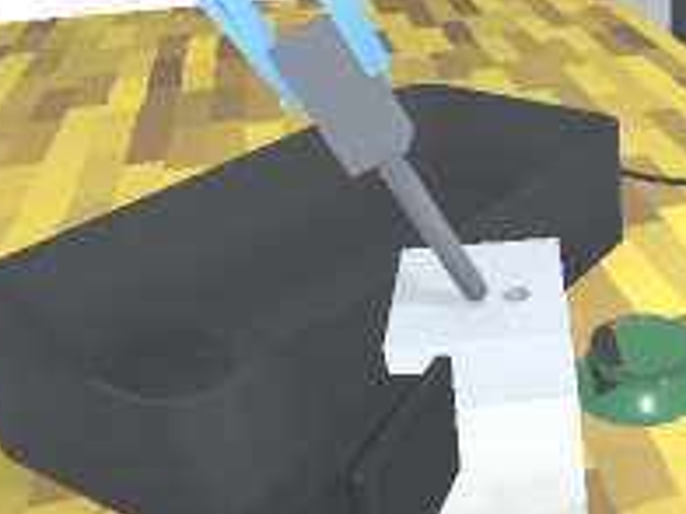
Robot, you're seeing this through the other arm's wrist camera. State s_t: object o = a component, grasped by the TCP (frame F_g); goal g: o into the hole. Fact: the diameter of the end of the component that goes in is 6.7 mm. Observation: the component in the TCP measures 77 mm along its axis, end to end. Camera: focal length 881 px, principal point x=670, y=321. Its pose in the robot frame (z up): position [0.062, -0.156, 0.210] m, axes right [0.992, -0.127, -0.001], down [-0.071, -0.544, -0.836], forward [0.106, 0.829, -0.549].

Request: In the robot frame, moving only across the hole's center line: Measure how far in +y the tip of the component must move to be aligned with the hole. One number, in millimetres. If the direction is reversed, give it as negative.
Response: 4.0

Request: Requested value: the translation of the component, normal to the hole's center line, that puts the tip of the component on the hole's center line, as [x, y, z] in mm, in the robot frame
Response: [8.9, 4.0, 0.0]

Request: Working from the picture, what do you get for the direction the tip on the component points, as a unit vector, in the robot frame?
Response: [0.39, -0.02, -0.92]

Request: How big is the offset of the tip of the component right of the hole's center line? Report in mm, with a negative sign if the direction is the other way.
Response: -9.2

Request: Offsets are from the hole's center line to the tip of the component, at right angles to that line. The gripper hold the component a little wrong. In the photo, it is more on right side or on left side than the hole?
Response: Left side
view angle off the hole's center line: 59.0°

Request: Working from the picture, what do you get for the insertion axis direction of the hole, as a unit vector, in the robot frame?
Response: [0.00, 0.00, -1.00]
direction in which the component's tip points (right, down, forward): [0.39, 0.75, 0.53]

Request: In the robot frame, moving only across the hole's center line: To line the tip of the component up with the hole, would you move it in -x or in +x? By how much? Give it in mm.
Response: +x, 8.9 mm
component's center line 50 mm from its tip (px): x=372, y=134
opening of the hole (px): x=515, y=294
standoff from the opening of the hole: 1.8 mm
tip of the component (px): x=480, y=298
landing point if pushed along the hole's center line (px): x=481, y=304
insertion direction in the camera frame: [0.00, 0.84, 0.55]
